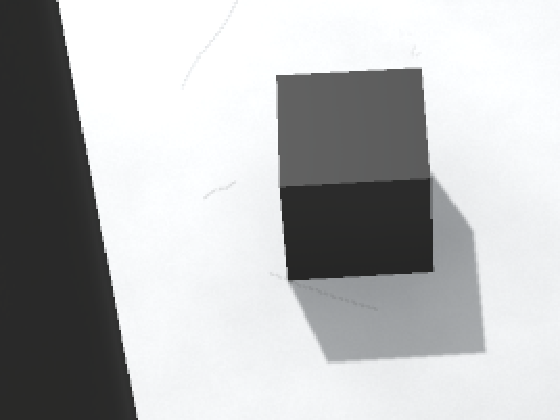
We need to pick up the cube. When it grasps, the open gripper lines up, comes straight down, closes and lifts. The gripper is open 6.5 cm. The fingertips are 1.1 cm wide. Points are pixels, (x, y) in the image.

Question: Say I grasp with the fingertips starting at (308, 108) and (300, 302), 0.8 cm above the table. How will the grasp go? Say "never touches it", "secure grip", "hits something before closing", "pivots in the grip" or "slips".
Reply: secure grip
